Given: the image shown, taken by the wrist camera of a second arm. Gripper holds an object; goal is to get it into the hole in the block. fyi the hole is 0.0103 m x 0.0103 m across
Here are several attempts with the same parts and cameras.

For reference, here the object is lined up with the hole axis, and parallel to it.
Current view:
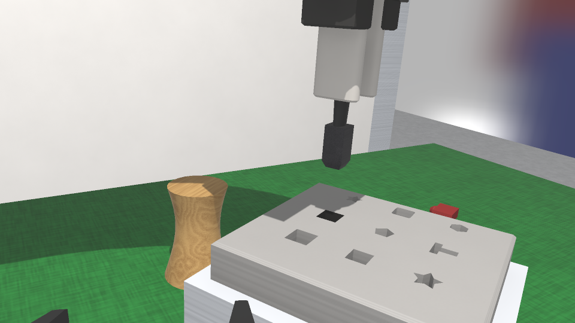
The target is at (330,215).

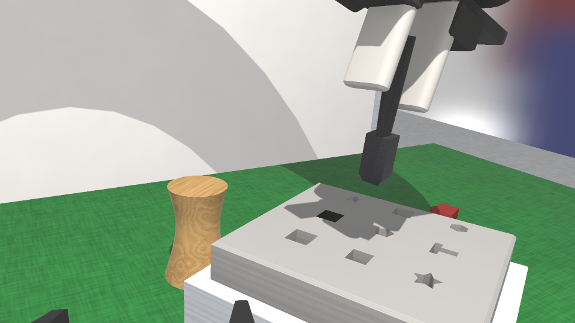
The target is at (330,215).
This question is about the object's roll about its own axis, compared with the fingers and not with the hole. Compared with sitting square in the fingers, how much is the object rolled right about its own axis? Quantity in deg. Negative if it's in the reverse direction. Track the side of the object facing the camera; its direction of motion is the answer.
+23
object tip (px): (373,181)
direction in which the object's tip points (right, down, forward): [-0.11, 0.93, 0.36]

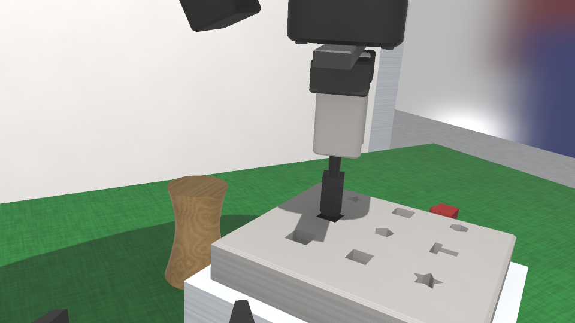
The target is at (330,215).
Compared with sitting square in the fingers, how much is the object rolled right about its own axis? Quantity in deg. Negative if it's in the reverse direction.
+3
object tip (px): (330,212)
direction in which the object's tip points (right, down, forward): [-0.04, 0.94, 0.35]

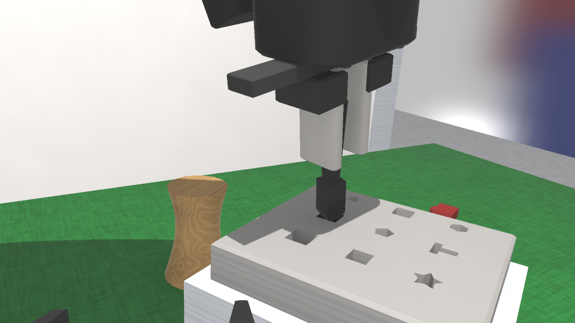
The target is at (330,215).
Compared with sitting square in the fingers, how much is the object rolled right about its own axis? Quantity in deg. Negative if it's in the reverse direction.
-17
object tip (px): (330,215)
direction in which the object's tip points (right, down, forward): [0.03, 0.88, 0.48]

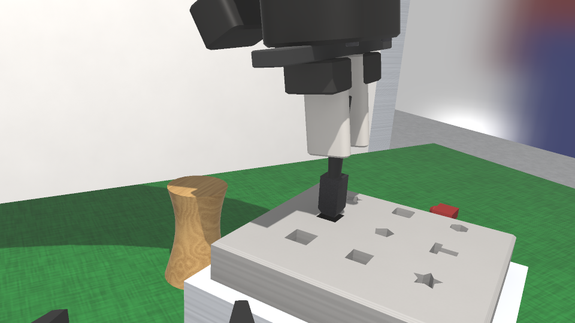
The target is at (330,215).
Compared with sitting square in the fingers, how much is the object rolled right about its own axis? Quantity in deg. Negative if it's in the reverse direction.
0
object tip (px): (331,213)
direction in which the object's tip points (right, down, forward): [-0.04, 0.93, 0.36]

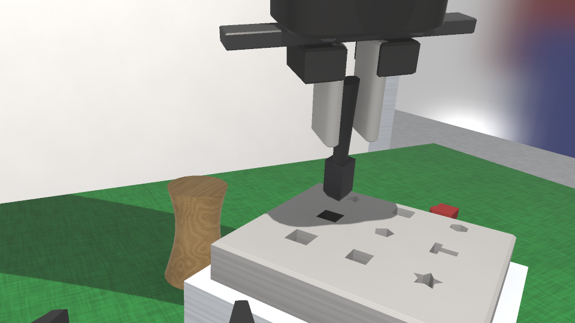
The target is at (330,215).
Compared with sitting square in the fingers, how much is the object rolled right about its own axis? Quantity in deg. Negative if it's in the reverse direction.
+32
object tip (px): (337,195)
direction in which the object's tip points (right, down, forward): [-0.01, 0.86, 0.51]

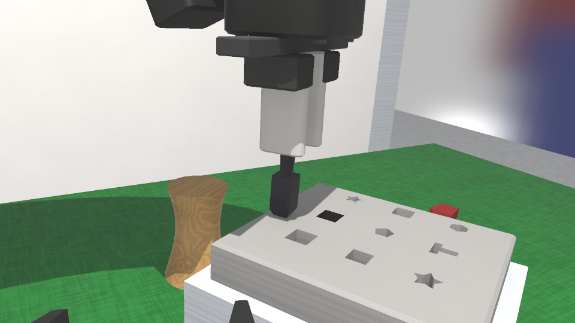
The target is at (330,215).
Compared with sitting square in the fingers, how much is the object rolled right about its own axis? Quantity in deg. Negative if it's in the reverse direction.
0
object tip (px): (282,213)
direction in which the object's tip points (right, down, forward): [-0.08, 0.94, 0.33]
